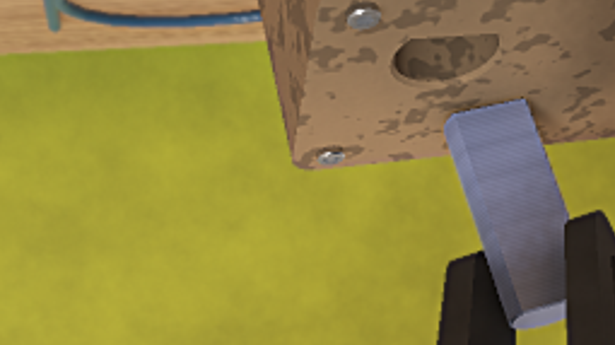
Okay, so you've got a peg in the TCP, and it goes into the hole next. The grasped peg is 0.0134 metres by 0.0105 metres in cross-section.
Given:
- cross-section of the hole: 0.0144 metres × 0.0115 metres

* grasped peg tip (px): (485, 116)
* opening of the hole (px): (448, 57)
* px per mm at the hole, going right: 7.5
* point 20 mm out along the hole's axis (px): (484, 192)
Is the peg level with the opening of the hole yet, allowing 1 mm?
yes
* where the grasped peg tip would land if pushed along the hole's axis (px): (484, 113)
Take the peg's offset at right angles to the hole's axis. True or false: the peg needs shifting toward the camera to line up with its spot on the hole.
True
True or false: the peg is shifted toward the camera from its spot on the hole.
False
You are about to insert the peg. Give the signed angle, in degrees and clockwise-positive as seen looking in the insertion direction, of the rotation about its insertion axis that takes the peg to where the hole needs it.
+6°
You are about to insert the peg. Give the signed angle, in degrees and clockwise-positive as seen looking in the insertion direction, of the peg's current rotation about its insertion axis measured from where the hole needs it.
-6°
